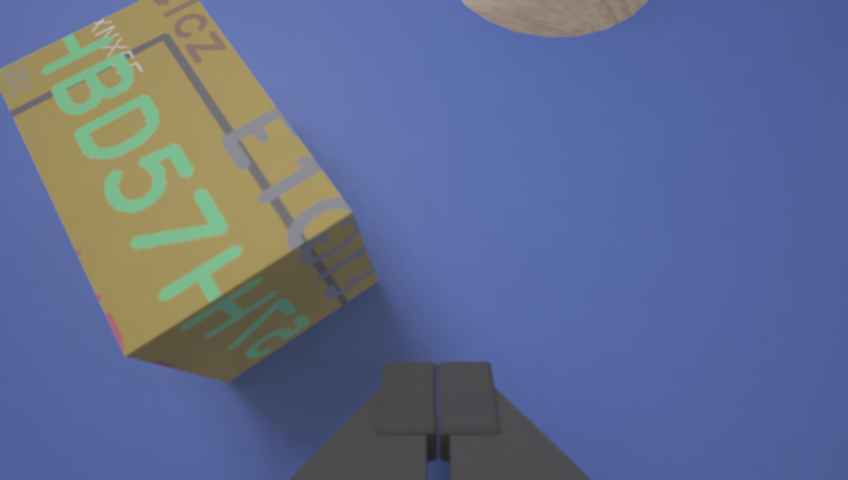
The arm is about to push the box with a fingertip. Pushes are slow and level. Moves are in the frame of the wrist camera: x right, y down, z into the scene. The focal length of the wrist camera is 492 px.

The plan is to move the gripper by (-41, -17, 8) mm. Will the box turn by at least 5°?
Yes

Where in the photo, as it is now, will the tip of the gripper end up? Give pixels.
(236, 282)

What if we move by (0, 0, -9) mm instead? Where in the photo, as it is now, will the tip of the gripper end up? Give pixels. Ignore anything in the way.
(438, 390)

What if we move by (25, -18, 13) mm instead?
(553, 274)

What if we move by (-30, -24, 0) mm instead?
(276, 249)

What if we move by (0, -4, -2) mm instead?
(437, 357)
